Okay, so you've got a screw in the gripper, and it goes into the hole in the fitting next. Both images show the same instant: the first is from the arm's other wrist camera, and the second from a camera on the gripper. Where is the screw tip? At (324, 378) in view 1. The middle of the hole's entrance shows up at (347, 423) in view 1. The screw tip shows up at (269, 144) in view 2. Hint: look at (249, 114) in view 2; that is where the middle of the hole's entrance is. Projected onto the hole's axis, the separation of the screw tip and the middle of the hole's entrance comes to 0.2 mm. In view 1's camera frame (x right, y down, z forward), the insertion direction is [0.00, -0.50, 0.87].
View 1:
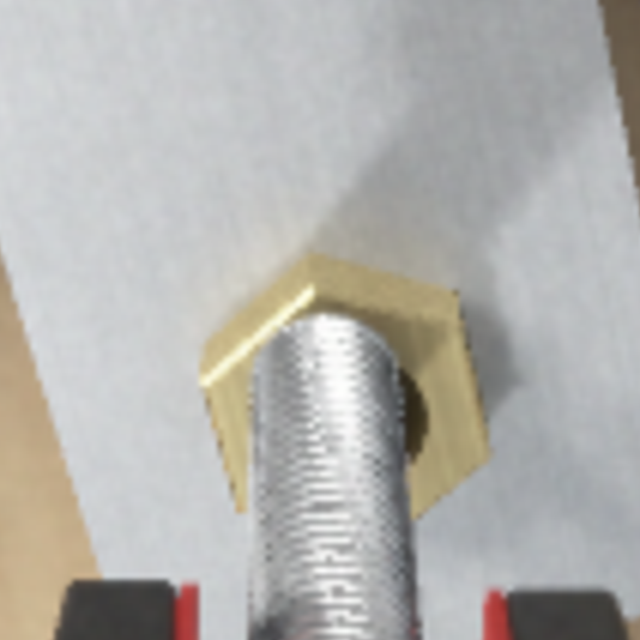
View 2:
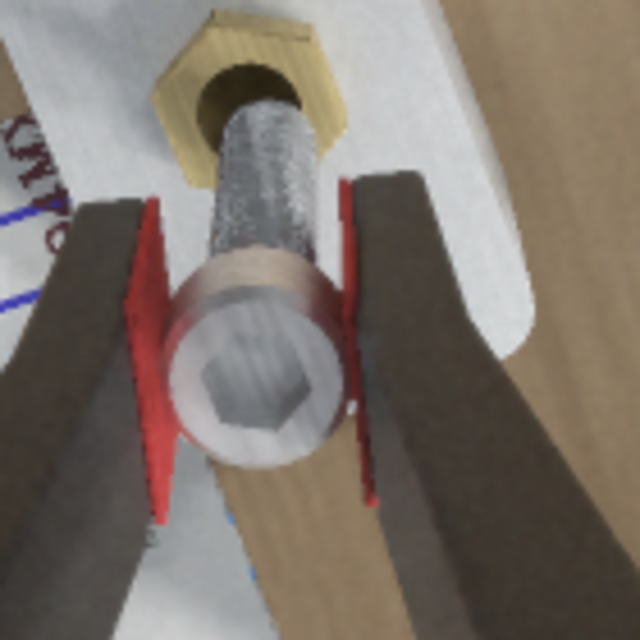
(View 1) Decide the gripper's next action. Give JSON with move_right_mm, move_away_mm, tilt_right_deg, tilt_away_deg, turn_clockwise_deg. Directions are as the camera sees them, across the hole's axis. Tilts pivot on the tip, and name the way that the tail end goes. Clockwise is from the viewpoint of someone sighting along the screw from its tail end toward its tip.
{"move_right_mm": 1.4, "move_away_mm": 3.4, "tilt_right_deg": 0, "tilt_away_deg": 0, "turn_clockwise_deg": 0}
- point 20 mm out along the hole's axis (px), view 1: (355, 578)
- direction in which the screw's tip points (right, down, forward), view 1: [0.00, -0.50, 0.87]
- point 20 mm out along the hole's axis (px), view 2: (244, 181)
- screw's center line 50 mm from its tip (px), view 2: (258, 343)
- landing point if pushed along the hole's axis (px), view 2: (269, 144)
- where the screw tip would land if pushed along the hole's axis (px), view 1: (324, 377)
